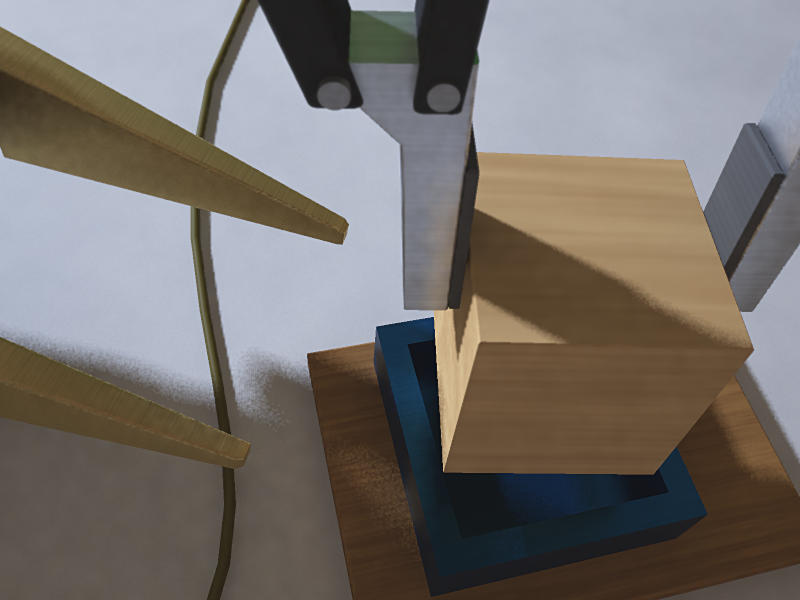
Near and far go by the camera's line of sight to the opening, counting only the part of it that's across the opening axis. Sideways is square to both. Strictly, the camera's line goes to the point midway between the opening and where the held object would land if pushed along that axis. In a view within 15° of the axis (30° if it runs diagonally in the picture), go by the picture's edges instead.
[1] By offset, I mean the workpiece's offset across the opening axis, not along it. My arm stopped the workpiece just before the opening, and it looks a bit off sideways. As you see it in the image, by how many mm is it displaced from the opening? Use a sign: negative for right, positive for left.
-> +2.7 mm

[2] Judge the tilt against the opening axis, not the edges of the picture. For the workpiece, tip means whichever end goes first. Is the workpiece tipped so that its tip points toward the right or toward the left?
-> Its tip points toward the right.

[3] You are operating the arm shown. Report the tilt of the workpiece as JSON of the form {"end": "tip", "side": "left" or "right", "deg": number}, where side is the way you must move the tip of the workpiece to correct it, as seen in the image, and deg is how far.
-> {"end": "tip", "side": "left", "deg": 2}

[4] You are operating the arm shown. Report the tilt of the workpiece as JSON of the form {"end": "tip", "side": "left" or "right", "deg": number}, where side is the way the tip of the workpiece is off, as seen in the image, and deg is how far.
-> {"end": "tip", "side": "right", "deg": 2}

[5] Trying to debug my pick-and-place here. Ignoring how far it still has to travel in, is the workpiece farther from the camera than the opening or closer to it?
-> Farther

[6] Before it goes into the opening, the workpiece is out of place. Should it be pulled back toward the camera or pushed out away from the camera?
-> Pulled back

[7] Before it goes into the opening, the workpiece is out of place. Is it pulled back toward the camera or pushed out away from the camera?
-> Pushed out

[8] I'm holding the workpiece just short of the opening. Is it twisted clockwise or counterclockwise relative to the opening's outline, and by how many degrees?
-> Clockwise, 12 degrees.

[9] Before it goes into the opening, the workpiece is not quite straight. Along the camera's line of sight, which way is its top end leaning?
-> Away from the camera
